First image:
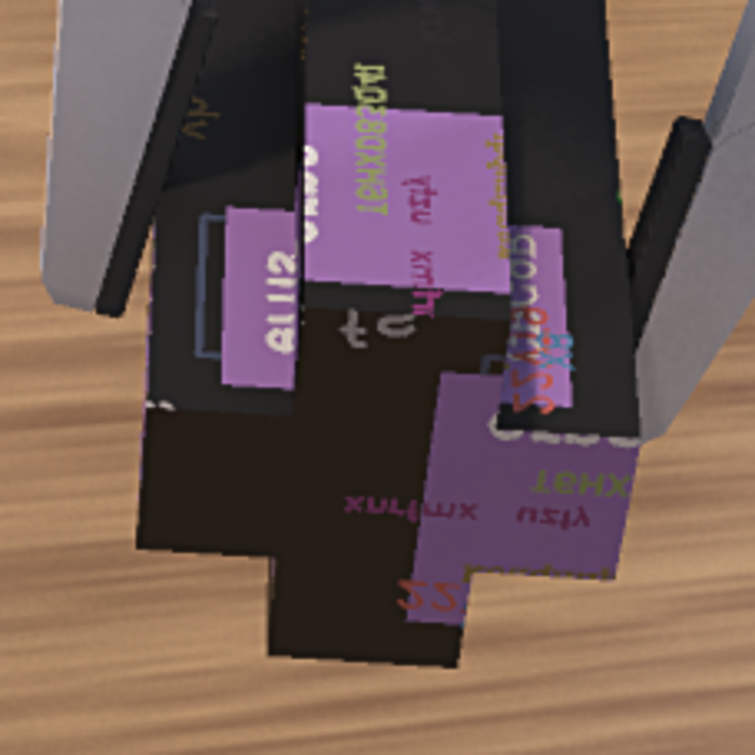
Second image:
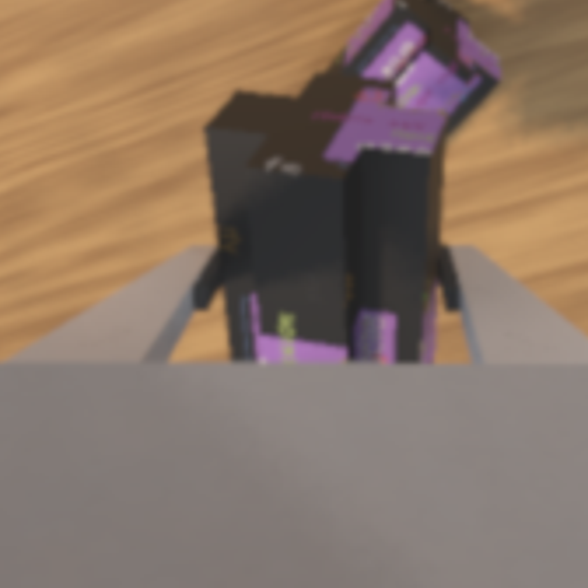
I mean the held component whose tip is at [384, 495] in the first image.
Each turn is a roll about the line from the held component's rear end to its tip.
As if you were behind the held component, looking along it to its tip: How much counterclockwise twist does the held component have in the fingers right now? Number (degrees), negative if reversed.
-13
